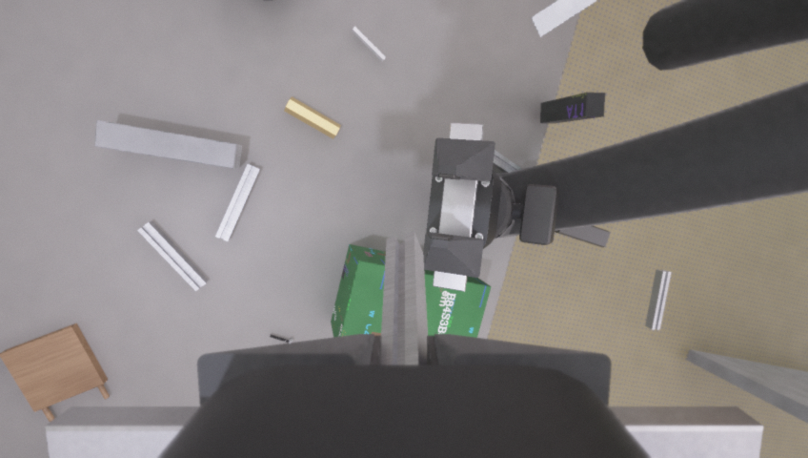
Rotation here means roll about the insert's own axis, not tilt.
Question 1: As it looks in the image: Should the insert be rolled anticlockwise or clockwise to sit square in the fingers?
Clockwise
